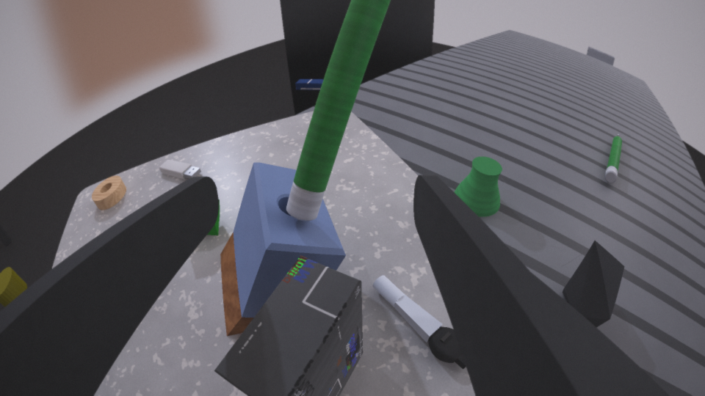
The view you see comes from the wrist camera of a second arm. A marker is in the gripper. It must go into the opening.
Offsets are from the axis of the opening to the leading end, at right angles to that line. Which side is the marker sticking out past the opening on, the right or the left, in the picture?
right

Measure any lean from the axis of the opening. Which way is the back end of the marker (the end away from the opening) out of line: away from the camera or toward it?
Away from the camera

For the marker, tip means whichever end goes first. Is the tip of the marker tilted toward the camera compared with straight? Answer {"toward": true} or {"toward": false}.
{"toward": true}

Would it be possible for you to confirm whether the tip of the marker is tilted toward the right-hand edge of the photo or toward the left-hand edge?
It is tilted toward the right-hand edge.

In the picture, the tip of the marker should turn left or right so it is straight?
left

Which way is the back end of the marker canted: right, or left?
It's canted left.

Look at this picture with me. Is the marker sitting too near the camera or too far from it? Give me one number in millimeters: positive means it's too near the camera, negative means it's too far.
+8.0 mm
